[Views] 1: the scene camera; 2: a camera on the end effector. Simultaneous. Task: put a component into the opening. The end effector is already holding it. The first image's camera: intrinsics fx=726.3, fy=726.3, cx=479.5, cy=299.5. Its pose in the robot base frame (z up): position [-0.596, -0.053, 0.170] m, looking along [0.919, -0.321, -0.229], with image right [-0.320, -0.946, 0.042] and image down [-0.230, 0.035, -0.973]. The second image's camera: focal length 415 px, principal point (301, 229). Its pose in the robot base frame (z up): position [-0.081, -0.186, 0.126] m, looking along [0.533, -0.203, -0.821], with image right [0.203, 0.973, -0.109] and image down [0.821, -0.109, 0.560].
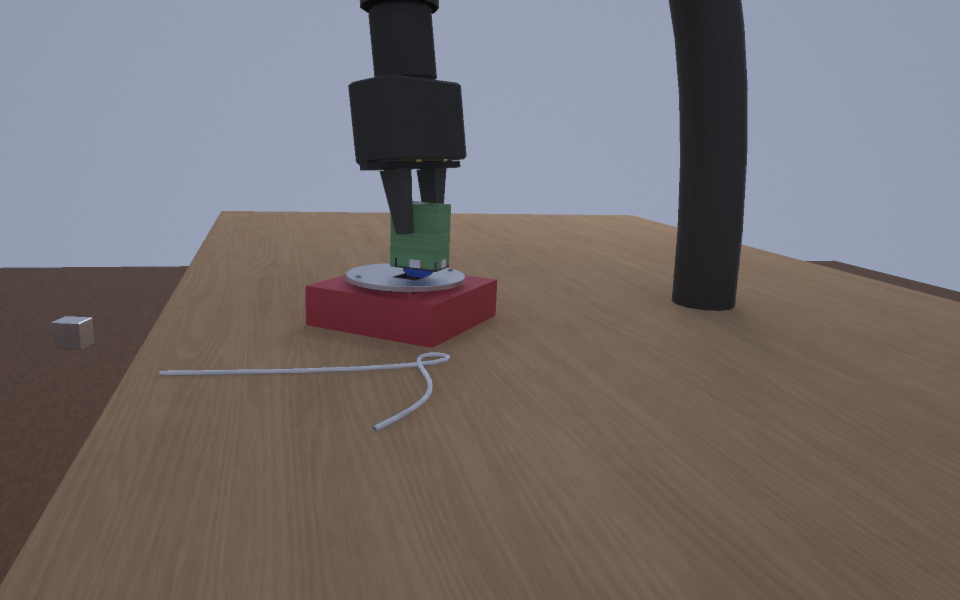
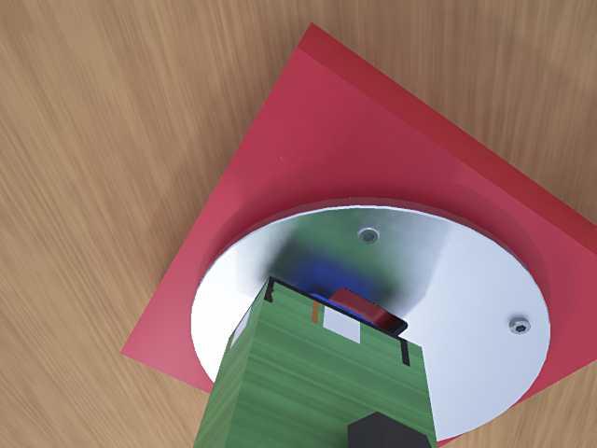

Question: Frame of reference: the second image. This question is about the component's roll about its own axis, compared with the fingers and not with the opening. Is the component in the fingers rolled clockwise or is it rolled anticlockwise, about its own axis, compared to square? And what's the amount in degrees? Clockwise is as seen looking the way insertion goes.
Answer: 14.8 degrees anticlockwise
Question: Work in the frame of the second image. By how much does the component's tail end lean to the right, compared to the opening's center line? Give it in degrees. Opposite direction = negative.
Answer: -0.2
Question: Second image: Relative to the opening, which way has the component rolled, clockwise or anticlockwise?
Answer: Anticlockwise
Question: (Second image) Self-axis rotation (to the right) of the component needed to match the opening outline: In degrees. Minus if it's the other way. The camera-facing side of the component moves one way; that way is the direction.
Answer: 4.1
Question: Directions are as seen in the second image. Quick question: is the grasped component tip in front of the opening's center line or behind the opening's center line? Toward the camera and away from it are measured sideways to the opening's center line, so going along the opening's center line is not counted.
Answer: In front
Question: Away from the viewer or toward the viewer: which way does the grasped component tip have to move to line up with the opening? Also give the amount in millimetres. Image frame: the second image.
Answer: 4.8 mm away
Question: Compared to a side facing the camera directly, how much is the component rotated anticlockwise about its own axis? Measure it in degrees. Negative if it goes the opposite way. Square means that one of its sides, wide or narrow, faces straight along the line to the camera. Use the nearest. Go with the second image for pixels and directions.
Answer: -26.1
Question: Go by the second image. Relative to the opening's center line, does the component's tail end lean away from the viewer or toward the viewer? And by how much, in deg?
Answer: 0.1 degrees toward
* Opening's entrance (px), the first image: (410, 276)
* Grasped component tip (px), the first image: (419, 275)
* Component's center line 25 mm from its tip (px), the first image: (420, 246)
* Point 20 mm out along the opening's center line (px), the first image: (410, 253)
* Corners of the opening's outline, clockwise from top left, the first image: (392, 277), (405, 273), (427, 276), (414, 280)
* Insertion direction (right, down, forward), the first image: [-0.04, 0.97, 0.23]
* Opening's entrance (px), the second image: (351, 329)
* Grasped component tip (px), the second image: (324, 321)
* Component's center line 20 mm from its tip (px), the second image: (318, 382)
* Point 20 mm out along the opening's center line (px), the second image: (350, 390)
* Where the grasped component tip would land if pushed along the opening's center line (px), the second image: (324, 315)
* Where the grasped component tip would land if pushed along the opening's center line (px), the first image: (419, 277)
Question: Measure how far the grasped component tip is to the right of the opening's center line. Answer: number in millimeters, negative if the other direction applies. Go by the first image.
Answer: 7.9
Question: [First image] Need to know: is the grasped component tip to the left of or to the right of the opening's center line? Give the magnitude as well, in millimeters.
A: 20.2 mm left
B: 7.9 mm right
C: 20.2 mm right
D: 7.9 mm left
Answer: B
